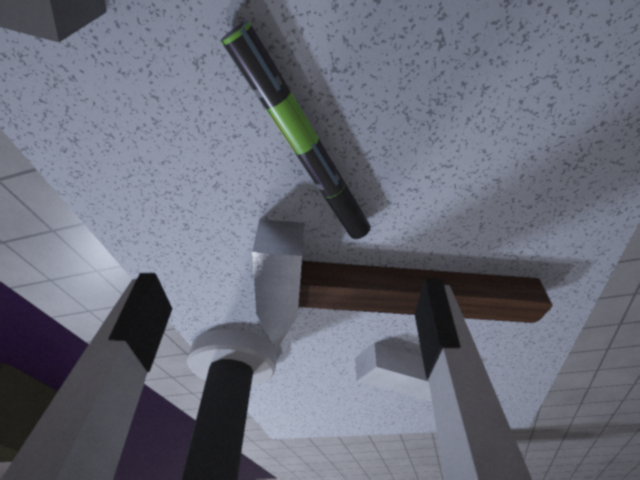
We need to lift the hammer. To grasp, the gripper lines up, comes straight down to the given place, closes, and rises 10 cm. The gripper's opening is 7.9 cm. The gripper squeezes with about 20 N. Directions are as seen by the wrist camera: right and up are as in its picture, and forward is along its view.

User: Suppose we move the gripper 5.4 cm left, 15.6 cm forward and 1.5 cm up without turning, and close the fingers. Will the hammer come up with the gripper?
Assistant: No.

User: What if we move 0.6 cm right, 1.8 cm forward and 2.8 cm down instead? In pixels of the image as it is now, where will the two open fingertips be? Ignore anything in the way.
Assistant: (201, 362) and (420, 367)

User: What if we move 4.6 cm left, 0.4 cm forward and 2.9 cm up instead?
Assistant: (28, 198) and (272, 202)

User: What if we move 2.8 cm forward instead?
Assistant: (195, 281) and (399, 285)

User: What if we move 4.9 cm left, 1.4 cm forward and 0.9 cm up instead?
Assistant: (43, 261) and (268, 265)

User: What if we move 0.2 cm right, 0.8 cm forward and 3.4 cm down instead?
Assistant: (180, 389) and (417, 394)

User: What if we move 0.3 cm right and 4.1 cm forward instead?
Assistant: (213, 277) and (400, 281)

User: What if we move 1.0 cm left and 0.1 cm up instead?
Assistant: (134, 287) and (387, 292)

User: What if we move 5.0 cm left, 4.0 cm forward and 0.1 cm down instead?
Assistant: (84, 281) and (272, 285)
